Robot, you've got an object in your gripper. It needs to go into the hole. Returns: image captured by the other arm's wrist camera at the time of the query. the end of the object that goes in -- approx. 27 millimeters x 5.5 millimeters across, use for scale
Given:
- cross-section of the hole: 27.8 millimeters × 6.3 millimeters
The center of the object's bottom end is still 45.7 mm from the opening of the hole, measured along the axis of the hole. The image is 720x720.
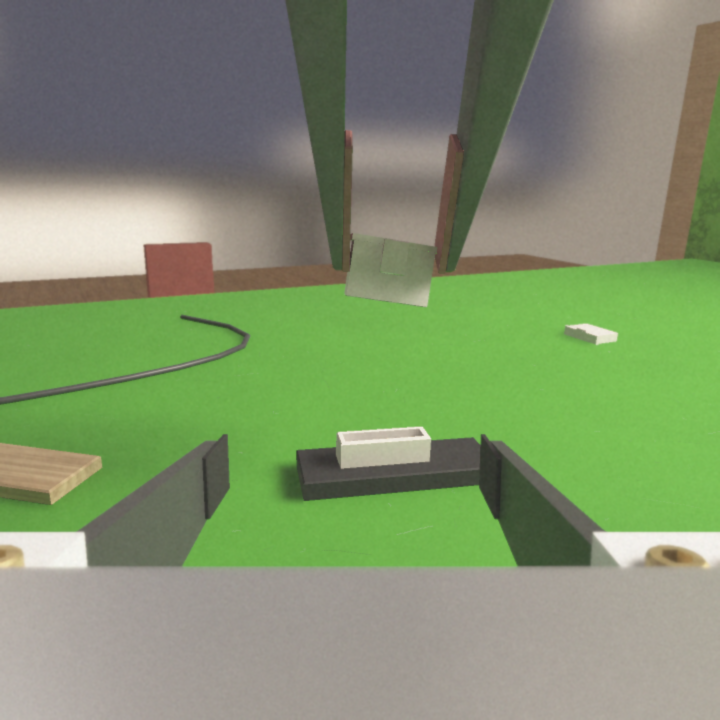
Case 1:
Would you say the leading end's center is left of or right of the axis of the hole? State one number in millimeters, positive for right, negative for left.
-1.0

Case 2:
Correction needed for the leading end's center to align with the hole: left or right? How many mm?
1.0 mm right

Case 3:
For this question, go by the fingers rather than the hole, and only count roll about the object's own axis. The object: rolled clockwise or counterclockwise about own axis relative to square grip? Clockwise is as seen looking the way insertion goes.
counterclockwise

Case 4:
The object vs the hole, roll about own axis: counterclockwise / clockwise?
clockwise

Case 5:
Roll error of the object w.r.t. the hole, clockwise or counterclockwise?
clockwise

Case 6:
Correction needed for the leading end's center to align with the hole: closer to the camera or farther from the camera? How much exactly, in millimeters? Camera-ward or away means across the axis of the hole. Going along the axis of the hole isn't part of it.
4.9 mm closer

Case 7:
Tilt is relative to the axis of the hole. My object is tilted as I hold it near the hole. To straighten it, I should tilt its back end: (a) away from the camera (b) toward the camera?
b

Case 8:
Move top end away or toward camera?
toward

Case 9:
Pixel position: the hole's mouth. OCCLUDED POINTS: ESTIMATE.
[383, 434]

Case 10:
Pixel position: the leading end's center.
[385, 301]

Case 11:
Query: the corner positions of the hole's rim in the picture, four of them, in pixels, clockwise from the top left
[342, 433], [419, 428], [424, 436], [345, 441]

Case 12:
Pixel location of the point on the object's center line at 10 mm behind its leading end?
[390, 271]

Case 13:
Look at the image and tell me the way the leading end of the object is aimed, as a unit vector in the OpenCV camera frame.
[-0.15, 0.98, 0.12]

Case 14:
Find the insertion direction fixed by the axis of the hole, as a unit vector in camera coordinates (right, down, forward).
[-0.03, 0.95, 0.31]

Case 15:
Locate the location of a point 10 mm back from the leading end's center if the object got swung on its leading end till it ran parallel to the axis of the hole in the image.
[386, 271]

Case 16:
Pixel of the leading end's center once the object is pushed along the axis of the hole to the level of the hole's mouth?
[380, 428]
